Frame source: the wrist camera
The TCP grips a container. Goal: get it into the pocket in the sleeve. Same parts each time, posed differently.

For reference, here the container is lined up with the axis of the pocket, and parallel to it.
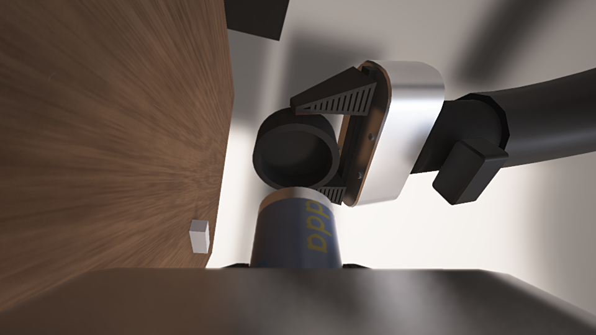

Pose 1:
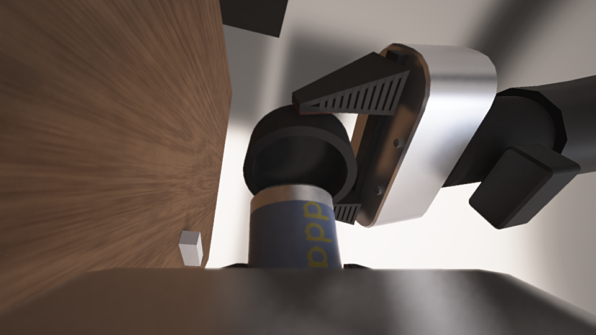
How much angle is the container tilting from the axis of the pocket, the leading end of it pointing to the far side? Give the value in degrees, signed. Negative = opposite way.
-19

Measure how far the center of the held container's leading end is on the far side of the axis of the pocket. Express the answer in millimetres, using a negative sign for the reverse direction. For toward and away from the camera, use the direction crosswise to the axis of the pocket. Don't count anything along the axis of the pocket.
6.0

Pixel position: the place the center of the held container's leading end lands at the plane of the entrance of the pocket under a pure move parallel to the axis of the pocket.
(291,184)

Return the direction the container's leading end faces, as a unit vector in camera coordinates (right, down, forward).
[-0.07, -0.85, 0.52]

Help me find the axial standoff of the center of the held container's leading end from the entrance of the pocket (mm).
11.2

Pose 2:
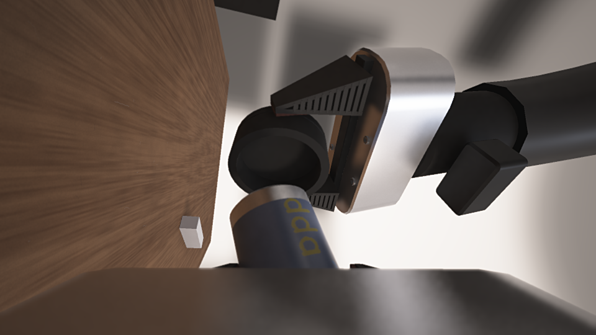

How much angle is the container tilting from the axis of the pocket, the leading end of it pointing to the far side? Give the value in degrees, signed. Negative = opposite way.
-7

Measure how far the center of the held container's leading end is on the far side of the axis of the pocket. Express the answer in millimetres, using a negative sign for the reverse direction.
1.2

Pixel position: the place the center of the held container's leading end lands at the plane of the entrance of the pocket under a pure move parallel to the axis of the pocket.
(272,171)

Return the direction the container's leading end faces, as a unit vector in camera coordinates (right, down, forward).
[-0.34, -0.74, 0.58]

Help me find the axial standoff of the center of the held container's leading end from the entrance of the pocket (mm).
25.7

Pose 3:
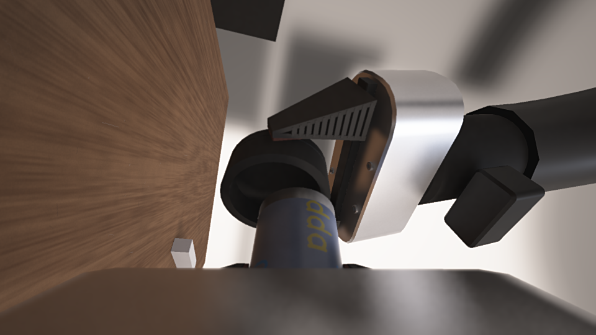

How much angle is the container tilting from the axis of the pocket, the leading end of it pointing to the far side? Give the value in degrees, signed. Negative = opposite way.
1

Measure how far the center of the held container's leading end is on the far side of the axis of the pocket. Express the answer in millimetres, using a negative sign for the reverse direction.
5.9

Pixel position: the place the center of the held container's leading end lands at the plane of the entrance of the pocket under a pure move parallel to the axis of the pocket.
(296,206)

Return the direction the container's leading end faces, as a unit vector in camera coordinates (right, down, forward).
[0.00, -0.61, 0.79]

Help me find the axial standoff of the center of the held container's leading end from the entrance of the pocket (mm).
4.1

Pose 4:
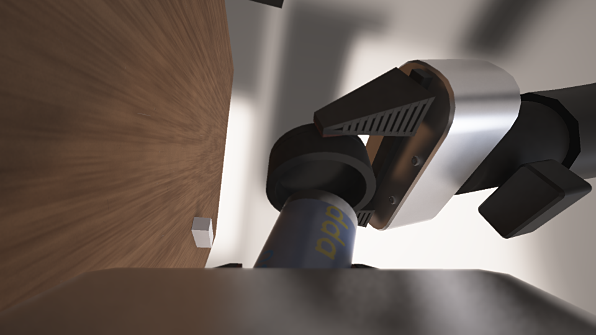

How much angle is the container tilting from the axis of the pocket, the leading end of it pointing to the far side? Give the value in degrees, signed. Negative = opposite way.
12

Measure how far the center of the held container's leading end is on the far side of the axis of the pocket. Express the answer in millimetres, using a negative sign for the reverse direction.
8.3

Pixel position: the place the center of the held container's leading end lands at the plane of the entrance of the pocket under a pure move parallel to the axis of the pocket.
(319,201)

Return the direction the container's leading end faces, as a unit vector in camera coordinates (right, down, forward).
[0.29, -0.56, 0.77]

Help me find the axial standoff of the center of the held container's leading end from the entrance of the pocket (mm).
9.1

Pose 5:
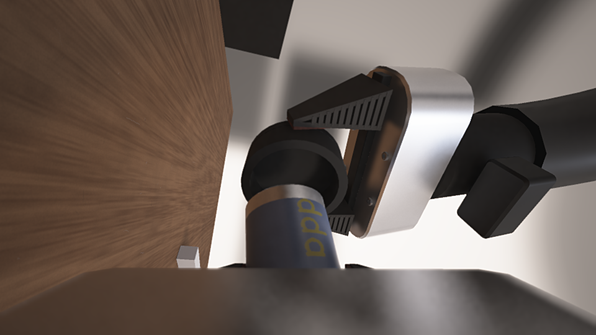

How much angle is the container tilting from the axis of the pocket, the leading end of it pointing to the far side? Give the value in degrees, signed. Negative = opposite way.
-14

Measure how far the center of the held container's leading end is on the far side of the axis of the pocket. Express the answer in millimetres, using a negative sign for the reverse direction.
2.6

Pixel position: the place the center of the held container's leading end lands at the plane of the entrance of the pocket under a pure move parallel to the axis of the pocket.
(285,190)

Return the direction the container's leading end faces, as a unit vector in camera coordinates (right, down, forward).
[-0.15, -0.75, 0.65]

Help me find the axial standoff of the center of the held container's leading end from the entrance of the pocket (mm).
11.8

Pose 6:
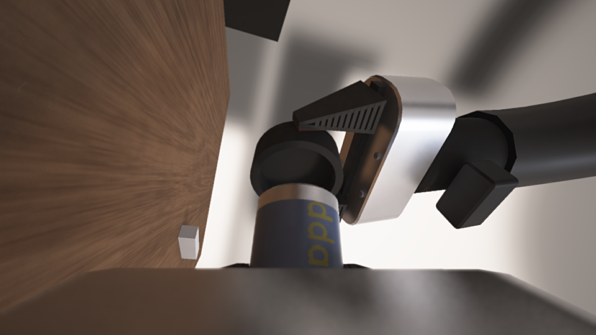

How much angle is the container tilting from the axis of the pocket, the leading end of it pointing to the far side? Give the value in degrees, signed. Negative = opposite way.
-16

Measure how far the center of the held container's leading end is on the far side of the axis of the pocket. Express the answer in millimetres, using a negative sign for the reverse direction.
-11.9

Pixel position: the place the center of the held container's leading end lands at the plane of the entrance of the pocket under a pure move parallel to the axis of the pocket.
(297,165)

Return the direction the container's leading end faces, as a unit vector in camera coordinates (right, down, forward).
[0.02, -0.82, 0.58]

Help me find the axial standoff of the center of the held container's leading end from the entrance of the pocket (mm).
29.5

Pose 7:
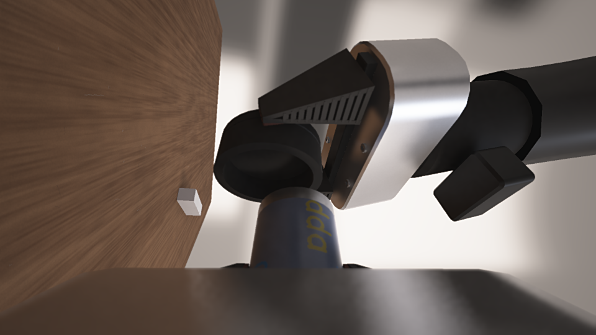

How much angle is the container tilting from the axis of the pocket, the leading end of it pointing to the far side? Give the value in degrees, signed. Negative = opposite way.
15

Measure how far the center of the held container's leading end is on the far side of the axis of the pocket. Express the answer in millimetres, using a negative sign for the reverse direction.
7.2

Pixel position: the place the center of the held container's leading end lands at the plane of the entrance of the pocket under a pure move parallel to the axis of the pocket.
(296,186)

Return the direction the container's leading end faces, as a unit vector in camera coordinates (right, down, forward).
[-0.01, -0.63, 0.78]

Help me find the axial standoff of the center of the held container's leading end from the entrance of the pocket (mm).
15.3
